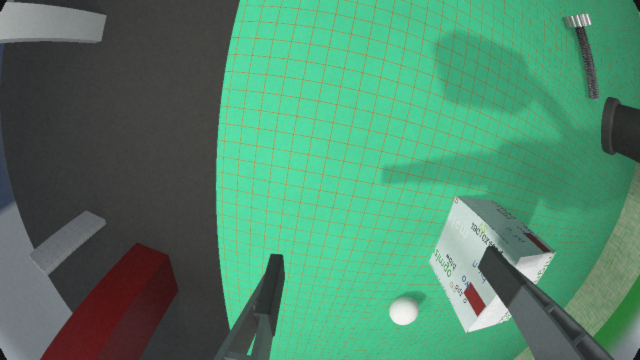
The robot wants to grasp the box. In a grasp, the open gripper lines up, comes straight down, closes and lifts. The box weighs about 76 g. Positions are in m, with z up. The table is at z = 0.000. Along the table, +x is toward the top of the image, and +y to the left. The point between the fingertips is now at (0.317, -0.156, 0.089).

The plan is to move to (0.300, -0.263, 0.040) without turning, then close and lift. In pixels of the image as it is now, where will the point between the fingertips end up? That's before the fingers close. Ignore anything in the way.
(501, 221)

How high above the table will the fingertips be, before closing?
0.040 m

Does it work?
Yes.
